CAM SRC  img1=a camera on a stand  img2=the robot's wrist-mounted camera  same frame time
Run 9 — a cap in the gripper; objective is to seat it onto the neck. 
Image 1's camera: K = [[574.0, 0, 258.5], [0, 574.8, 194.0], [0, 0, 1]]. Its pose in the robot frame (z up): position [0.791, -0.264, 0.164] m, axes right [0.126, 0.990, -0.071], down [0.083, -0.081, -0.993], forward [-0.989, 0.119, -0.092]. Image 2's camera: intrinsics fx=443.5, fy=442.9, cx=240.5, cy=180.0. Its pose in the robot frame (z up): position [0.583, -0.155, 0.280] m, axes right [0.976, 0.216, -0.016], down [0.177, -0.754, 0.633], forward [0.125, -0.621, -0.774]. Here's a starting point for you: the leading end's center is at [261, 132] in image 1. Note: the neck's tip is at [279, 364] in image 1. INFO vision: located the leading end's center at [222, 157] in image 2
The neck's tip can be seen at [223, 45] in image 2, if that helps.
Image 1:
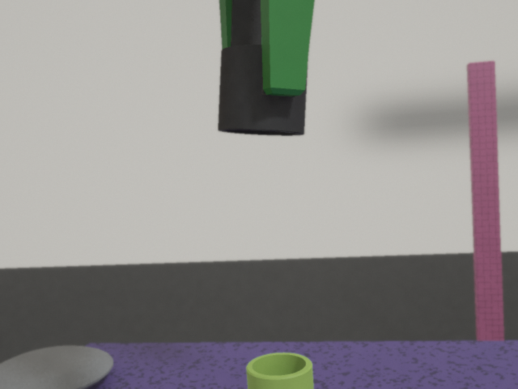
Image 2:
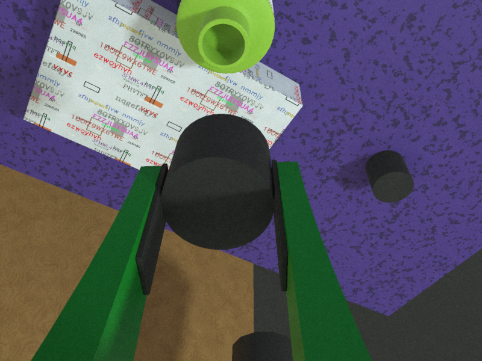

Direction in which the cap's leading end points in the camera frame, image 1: [-0.05, 1.00, 0.05]
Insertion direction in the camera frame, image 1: [0.07, 0.99, 0.09]
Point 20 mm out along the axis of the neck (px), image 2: [221, 63]
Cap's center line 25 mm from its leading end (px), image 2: [217, 202]
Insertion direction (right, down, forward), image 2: [0.02, -0.63, 0.77]
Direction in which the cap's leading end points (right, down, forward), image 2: [0.02, -0.53, 0.85]
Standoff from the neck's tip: 85 mm
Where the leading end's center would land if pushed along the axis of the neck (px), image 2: [231, 49]
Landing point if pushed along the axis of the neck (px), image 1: [277, 369]
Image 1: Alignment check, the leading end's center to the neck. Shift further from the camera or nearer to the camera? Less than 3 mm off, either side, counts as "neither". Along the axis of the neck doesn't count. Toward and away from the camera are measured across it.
Further
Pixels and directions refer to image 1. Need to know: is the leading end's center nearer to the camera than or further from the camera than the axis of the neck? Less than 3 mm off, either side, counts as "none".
Nearer
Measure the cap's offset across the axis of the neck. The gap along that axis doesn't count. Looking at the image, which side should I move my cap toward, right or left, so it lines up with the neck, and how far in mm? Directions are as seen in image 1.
Right, 1 mm
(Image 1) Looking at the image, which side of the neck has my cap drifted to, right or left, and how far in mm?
Left, 1 mm
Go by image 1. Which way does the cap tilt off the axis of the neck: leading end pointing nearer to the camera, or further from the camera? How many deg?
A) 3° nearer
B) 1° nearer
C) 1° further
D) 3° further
A
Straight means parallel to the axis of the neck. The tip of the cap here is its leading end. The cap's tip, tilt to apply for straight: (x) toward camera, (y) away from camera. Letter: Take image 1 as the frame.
y
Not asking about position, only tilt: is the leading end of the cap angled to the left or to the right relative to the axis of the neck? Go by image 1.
Left
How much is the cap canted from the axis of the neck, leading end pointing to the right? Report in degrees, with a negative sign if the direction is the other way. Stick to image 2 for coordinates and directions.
1
